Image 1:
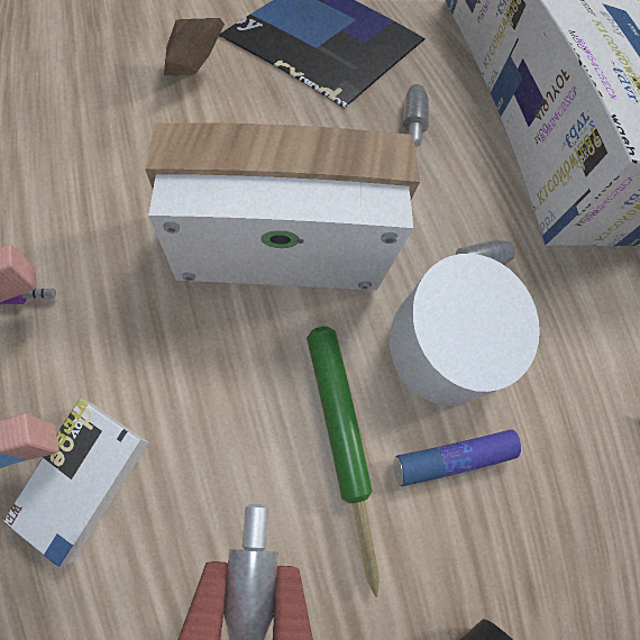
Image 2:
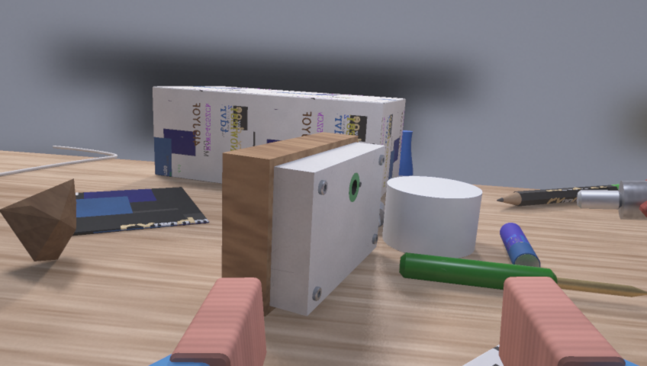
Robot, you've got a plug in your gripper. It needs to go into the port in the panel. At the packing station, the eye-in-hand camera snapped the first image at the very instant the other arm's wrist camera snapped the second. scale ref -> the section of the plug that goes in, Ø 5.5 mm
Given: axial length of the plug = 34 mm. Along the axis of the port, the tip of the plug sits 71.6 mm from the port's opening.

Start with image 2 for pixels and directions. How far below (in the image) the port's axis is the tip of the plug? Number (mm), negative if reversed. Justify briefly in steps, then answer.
Tip at x=577, y=199, port at x=354, y=187
Gap along the axis ≈ 71.6 mm
Pushed straight in, it lands at x=353, y=168
Its miss has a component of 18.5 px up in the image
Scale that way ≈ 2.75 px/mm
Offset = 18.5 / 2.75 = 6.7 mm
Answer: -6.7

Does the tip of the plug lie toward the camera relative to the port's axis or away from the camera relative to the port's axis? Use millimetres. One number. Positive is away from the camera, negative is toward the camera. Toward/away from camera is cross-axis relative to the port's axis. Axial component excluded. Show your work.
Image 2: tip at x=577, y=199, port at x=354, y=187
Image 1: tip at x=257, y=504, port at x=280, y=239
Let g be the gap along the axis, d the offset away from image 2's camera, and s the offset downward in image 2
s ≈ -6.7 mm
In image 2 it looks 66.4 mm out along the axis: 0.95 g + 0.33 d + 0.01 s = 66.4
In image 1 it looks -2.1 mm across the axis (right is positive): 0.97 d - 0.24 s = -2.1
Solving: g = 71.3 mm, d = -3.8 mm
Answer: -3.8

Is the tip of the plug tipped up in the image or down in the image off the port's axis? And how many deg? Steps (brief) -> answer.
Tip at x=577, y=199
10 mm back along its center line: x=617, y=200
If it were straight, that would be at x=616, y=204
The difference has a component of 4.5 px up in the image
At about 3.45 px/mm, that's 4.5 / 3.45 = 1.3 mm
Its back end leans asin(1.3 / 10) = 7° that way, so its tip points down in the image
Answer: 7° down

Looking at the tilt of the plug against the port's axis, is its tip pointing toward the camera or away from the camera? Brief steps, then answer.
If it were straight, the plug would be seen about 96° from end-on
It's seen about 94° from end-on
Its back end leans 96 - 94 = 2° toward the camera, so its tip points away from the camera
Answer: away
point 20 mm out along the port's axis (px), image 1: x=277, y=306
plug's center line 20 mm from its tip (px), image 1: x=250, y=588
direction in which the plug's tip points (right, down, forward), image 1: [0.08, -0.89, 0.46]
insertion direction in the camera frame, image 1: [0.07, -0.94, 0.33]
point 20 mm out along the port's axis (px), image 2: x=407, y=195
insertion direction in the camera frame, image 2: [-0.91, -0.14, 0.39]
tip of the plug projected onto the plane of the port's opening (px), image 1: x=273, y=226

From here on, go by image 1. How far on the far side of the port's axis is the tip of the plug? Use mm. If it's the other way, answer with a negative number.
-7.4

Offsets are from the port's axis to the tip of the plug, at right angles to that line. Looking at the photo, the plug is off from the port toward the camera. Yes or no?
Yes
